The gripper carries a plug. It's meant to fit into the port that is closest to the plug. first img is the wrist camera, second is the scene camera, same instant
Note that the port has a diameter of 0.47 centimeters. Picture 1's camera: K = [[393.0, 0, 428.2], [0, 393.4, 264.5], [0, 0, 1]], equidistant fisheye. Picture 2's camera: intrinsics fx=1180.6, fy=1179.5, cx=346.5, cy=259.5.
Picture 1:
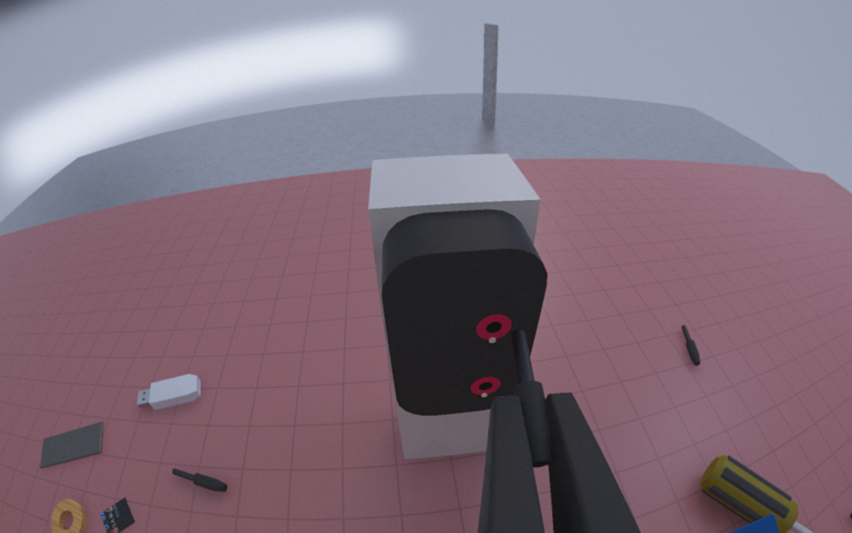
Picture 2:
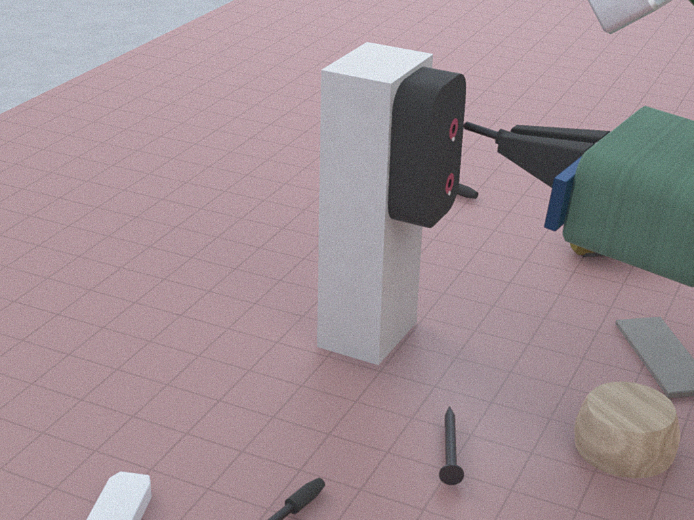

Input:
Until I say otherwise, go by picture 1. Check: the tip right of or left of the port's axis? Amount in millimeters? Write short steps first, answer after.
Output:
Tip at (517, 332), port at (493, 327)
Gap along the axis ≈ 3.2 mm
Pushed straight in, it lands at (514, 323)
Its miss has a component of 21.1 px right
Scale that way ≈ 3.56 px/mm
Offset = 21.1 / 3.56 = 5.9 mm
Final answer: Right, 5.9 mm
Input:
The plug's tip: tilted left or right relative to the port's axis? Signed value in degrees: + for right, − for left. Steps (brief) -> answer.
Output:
Tip at (517, 332)
30 mm back along its center line: (535, 431)
If it were straight, that would be at (548, 425)
The difference has a component of 14.8 px left
At about 4.34 px/mm, that's 14.8 / 4.34 = 3.4 mm
Its back end leans asin(3.4 / 30) = 7° that way, so its tip points right
Final answer: 7
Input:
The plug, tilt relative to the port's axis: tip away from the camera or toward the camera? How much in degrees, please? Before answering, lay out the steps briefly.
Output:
Tip at (517, 332)
30 mm back along its center line: (535, 431)
If it were straight, that would be at (548, 425)
The difference has a component of 2.5 px away from the camera
At about 1.8 px/mm, that's 2.5 / 1.8 = 1.4 mm
Its back end leans asin(1.4 / 30) = 3° that way, so its tip points toward the camera
Final answer: Toward, 3°
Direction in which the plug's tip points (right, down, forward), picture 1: [0.00, -0.67, 0.74]
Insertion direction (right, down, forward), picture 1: [-0.09, -0.60, 0.79]
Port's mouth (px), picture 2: (453, 128)
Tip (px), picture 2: (464, 125)
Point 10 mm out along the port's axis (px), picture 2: (473, 132)
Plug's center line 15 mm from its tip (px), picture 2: (492, 134)
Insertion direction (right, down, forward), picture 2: [-0.89, -0.23, 0.39]
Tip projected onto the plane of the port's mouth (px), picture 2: (458, 123)
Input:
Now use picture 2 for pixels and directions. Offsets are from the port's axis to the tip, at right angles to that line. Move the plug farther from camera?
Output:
No
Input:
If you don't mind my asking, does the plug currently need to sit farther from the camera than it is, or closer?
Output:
closer
